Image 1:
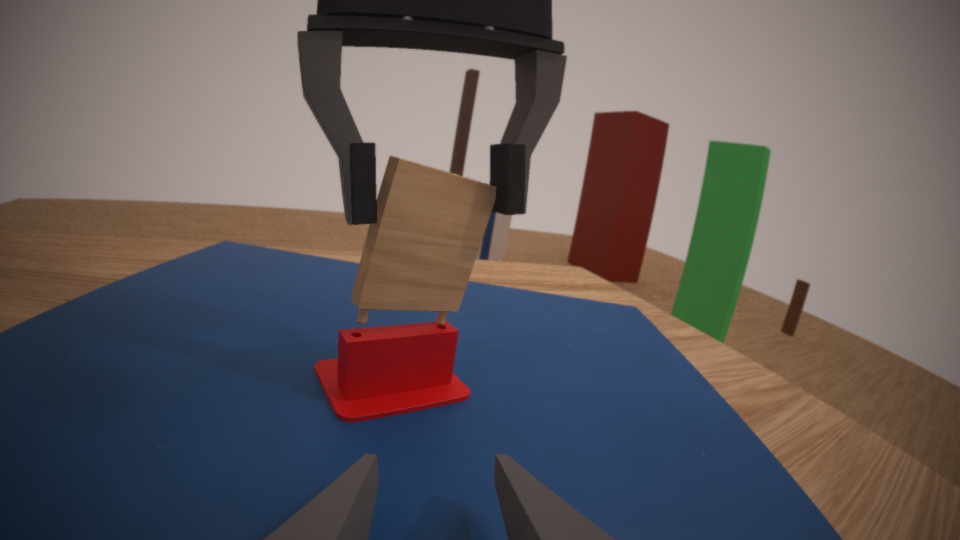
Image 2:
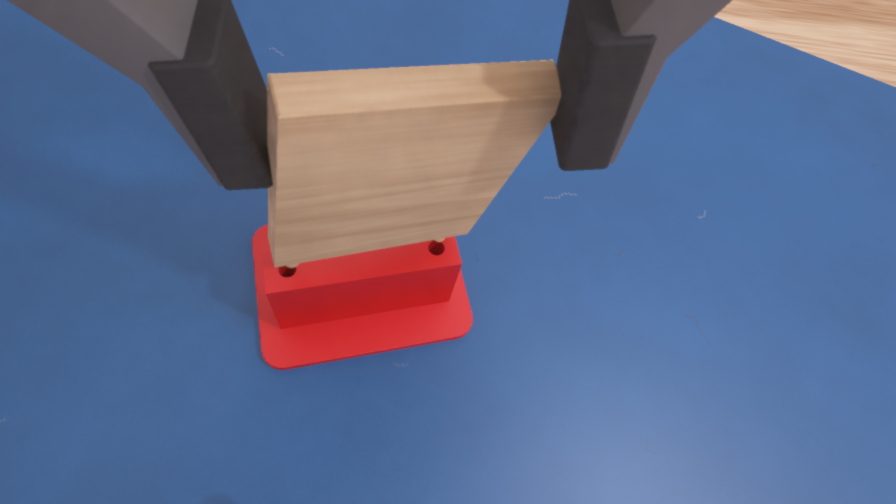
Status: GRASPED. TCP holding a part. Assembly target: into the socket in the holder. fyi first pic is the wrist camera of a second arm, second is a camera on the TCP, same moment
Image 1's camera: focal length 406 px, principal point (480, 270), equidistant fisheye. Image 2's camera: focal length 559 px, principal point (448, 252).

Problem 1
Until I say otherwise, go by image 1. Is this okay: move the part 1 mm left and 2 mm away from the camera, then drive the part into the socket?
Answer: No. That move goes the wrong way. Tilt the part's tail end 9° left, pivoting on its tip. Twist it 5° clockwise, as seen from its tail end. Move the part 1 mm left and 2 mm towards the camera. Then push it straight in.

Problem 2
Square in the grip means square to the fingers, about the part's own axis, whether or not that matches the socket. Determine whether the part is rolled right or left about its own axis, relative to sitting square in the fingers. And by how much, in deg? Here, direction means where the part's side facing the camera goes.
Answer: right, 14°
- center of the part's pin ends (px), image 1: (402, 322)
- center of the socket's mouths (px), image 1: (400, 330)
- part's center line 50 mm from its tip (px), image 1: (434, 215)
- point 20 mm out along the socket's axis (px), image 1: (405, 288)
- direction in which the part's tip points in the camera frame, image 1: [-0.31, 0.92, 0.22]
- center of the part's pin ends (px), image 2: (368, 248)
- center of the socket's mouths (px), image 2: (364, 258)
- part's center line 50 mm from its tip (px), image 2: (407, 146)
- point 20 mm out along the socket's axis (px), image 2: (363, 223)
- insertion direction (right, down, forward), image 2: [-0.13, 0.45, 0.89]
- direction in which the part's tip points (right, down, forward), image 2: [-0.28, 0.39, 0.88]
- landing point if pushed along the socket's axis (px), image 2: (368, 253)
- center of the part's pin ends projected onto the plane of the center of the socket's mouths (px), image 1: (402, 329)
